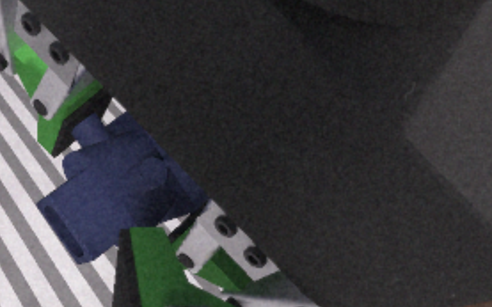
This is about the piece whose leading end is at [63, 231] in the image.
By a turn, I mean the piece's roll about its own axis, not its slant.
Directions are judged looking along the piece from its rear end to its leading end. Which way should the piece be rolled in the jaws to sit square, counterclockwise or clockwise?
Clockwise

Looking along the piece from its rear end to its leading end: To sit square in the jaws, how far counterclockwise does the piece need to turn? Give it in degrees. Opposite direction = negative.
-13

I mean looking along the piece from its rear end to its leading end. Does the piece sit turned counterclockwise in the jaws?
Yes

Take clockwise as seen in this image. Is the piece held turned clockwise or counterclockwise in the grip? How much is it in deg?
13 degrees clockwise
